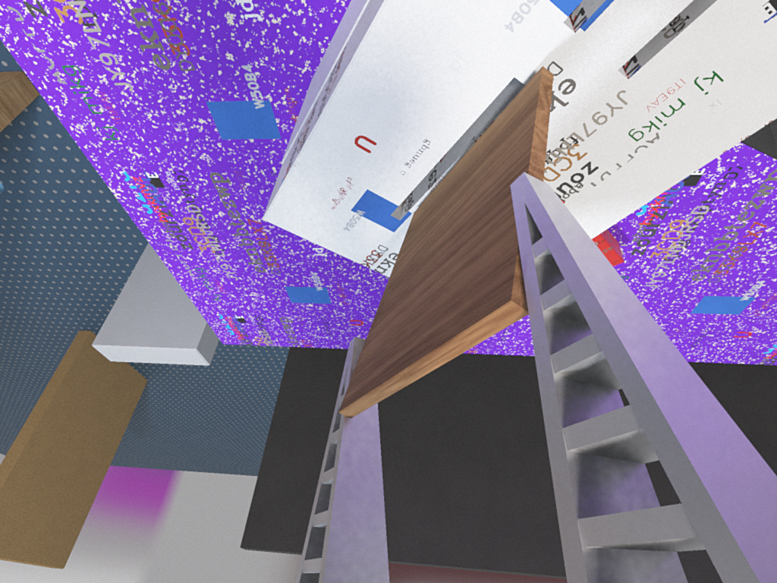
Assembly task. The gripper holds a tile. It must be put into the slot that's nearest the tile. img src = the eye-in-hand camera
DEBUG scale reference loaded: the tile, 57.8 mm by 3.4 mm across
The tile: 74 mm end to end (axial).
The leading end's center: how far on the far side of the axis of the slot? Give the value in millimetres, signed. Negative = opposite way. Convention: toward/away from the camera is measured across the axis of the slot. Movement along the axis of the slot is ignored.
-4.1
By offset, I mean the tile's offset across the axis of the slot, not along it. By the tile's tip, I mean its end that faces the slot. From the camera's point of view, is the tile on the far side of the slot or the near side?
The near side
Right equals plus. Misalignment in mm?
7.0 mm
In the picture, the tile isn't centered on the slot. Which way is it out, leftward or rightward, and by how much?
Rightward, 7.0 mm
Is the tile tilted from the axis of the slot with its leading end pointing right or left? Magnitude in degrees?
Right, 10°
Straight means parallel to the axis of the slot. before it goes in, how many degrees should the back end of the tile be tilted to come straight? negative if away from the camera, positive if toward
-5°
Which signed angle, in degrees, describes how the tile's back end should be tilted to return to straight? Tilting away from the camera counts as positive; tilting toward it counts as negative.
+5°
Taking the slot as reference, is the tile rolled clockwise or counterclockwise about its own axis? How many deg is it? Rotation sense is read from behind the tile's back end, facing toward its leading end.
Counterclockwise, 3°
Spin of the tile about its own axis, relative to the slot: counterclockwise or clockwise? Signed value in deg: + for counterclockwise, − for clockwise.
3
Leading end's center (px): (472, 154)
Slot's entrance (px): (448, 160)
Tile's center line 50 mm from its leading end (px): (435, 282)
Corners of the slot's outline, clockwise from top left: (514, 76), (525, 85), (400, 220), (390, 215)
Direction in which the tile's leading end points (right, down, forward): [0.27, -0.74, 0.62]
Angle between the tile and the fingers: 17°
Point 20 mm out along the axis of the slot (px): (447, 206)
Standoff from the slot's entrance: 3.9 mm
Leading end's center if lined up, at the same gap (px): (447, 168)
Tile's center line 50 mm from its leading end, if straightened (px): (478, 297)
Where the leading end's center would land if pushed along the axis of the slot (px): (471, 146)
